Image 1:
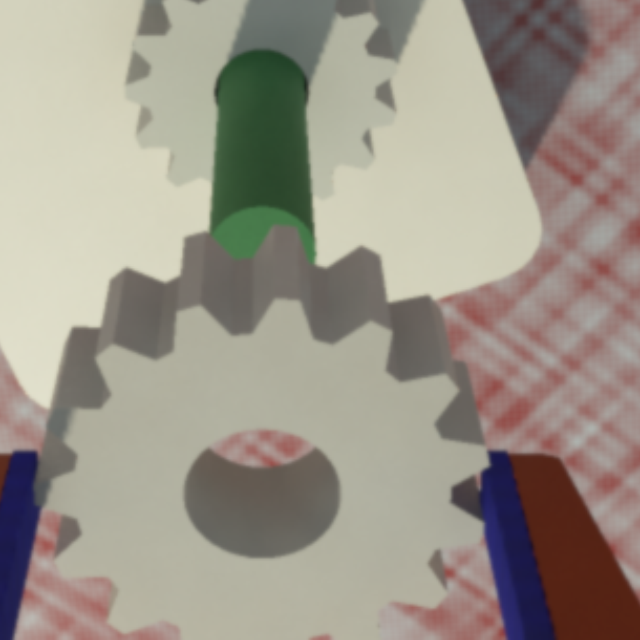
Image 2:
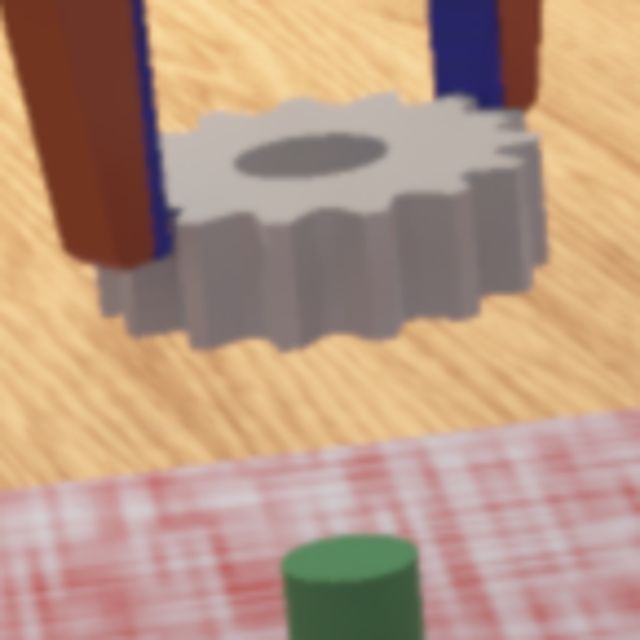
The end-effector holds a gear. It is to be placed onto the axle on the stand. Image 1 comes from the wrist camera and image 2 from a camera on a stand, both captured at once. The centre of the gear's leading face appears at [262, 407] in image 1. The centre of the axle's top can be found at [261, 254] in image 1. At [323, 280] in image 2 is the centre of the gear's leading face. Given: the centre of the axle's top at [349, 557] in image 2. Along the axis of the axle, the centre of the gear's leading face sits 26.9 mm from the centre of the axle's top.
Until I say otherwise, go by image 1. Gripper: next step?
It's lined up and straight, so guide it straight on.
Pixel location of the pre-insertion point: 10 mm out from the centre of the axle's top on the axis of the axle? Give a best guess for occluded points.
[261, 305]
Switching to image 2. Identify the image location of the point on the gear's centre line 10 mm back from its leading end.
[313, 174]
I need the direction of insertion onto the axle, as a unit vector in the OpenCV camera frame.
[0.12, 0.90, 0.43]
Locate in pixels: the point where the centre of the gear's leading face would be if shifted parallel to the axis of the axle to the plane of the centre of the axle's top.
[348, 557]
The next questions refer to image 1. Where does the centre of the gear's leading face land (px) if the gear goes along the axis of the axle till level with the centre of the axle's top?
[262, 255]
